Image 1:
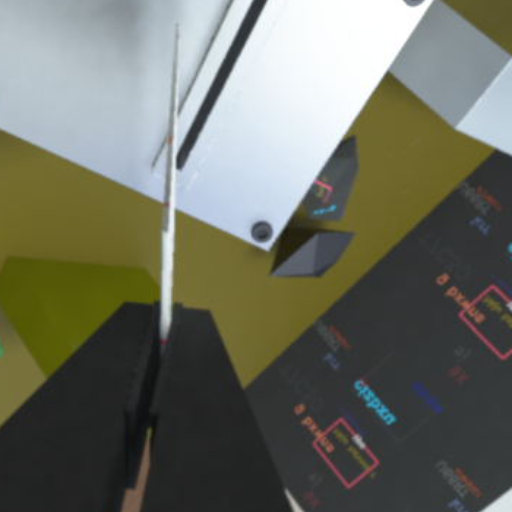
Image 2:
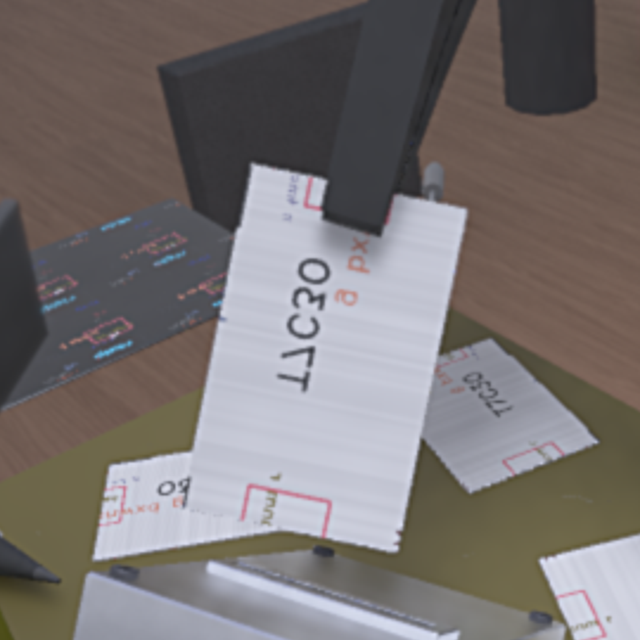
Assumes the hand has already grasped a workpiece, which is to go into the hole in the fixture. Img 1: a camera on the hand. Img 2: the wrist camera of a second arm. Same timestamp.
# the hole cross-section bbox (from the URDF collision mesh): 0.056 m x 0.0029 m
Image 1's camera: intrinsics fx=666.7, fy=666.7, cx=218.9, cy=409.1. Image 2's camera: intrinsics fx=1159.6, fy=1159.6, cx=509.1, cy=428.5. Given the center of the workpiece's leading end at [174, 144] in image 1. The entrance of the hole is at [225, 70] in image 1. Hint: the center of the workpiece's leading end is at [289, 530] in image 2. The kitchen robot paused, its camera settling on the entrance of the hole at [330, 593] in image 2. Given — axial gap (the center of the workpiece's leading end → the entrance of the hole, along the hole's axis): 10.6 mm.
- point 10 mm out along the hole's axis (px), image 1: [227, 85]
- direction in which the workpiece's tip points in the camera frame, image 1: [-0.03, -0.71, 0.70]
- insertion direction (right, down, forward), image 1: [-0.04, -0.71, 0.70]
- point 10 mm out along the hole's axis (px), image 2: [339, 552]
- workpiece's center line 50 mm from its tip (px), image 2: [329, 331]
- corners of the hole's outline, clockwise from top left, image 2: [232, 563], [239, 562], [436, 625], [430, 627]
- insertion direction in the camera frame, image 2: [-0.21, 0.98, 0.05]
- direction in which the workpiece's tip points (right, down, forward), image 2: [-0.20, 0.98, 0.03]
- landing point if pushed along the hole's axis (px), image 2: [280, 572]
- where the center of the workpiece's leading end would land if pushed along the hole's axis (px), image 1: [174, 127]

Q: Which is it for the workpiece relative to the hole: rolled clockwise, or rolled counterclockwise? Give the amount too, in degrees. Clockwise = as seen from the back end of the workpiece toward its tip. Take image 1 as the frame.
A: counterclockwise, 24 deg

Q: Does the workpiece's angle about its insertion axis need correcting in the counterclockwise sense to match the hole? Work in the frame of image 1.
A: No.

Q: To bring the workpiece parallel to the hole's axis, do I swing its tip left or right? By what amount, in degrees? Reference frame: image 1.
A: left, 1 deg

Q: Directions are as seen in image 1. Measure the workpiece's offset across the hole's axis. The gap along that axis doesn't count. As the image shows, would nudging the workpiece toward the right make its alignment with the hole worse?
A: No

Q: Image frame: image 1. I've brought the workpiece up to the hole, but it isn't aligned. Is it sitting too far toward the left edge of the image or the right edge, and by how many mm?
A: The left edge, 13.5 mm

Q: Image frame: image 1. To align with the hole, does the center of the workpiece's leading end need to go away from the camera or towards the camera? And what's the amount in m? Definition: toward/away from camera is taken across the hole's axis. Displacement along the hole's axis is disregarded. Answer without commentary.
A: towards, 0.0130 m

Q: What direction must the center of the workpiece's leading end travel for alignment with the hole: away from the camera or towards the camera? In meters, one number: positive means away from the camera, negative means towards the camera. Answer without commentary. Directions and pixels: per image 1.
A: -0.0130
